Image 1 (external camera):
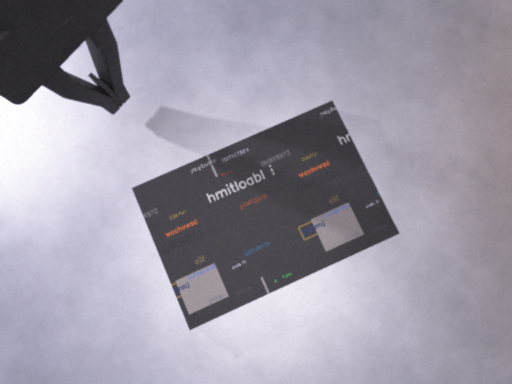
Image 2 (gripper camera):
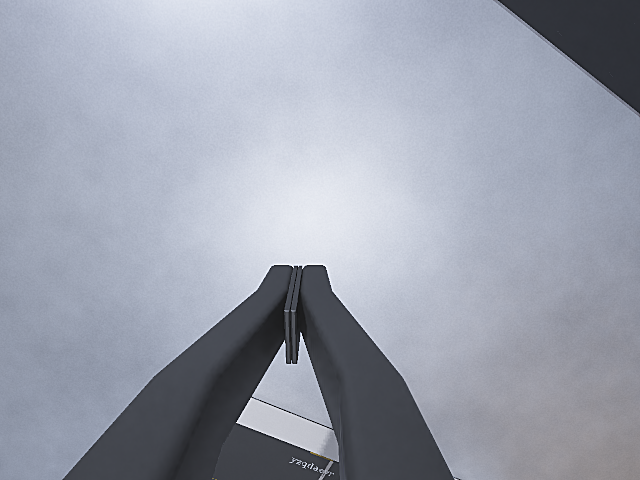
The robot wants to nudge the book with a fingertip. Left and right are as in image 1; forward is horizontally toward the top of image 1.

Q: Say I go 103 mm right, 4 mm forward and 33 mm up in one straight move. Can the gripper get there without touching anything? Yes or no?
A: Yes
